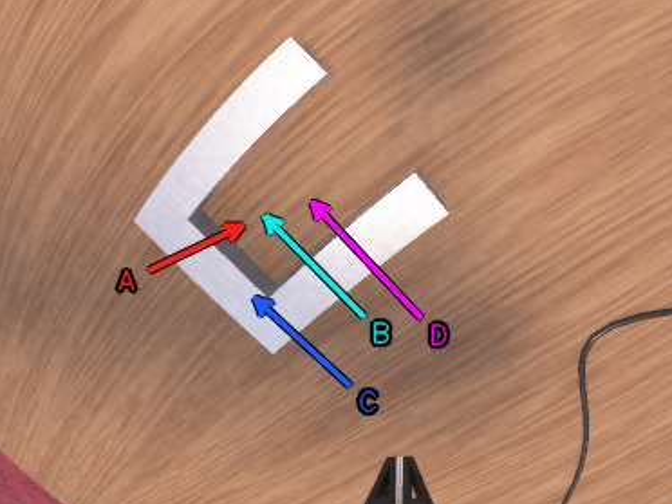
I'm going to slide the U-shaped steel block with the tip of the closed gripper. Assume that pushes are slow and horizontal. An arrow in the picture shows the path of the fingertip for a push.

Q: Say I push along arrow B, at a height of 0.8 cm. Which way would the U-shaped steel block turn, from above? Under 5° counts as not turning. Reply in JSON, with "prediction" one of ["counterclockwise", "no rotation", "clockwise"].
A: {"prediction": "no rotation"}
